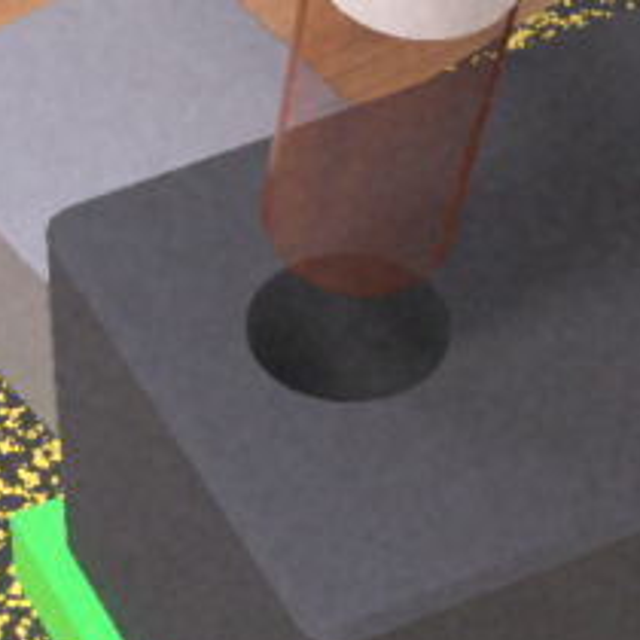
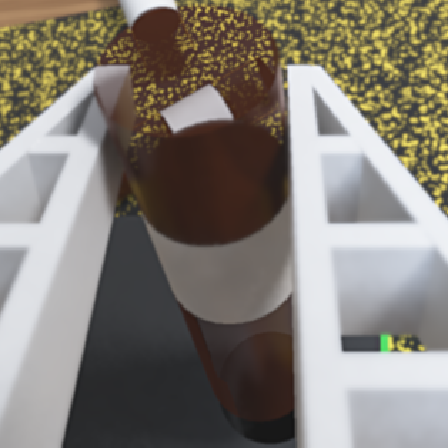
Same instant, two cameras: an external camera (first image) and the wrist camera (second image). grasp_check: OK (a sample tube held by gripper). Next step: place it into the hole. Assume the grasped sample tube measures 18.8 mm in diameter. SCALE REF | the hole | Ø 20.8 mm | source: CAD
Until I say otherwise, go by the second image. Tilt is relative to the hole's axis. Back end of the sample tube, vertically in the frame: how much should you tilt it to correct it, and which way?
11°, down
